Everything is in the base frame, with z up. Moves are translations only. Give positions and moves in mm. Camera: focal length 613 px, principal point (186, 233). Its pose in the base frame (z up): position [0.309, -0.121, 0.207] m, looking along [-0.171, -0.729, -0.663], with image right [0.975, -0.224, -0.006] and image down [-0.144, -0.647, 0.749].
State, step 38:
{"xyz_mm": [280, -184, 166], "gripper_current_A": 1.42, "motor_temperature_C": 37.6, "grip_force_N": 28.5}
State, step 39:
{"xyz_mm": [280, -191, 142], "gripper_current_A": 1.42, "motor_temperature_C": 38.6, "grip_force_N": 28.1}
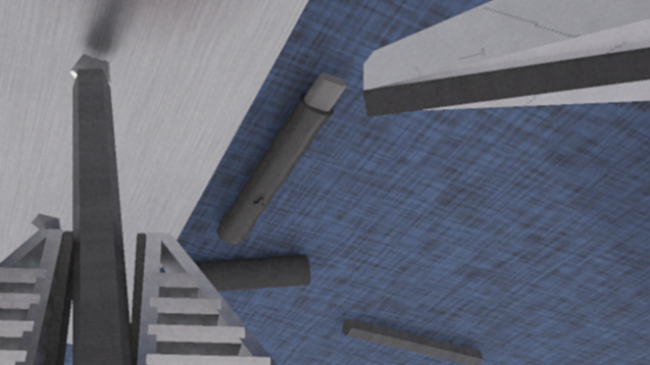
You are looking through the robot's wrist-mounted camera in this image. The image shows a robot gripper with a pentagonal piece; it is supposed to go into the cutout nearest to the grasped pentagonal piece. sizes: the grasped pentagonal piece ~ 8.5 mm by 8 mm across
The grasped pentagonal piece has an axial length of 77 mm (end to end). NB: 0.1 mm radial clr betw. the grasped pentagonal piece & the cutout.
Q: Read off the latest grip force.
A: 28.1 N

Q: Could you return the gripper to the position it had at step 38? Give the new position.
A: [280, -184, 166]

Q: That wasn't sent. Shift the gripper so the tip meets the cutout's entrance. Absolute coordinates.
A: [279, -193, 134]
